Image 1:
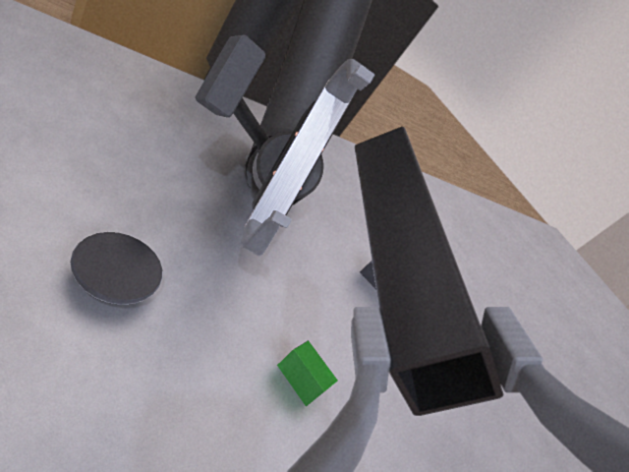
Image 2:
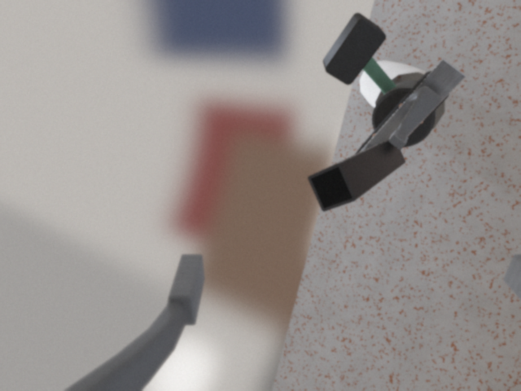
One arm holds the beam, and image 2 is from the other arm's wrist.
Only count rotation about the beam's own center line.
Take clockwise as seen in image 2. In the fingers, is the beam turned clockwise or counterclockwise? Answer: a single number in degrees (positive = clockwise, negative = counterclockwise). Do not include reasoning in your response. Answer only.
24
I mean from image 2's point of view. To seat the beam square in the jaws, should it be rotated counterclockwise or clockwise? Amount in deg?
Counterclockwise, 24 degrees
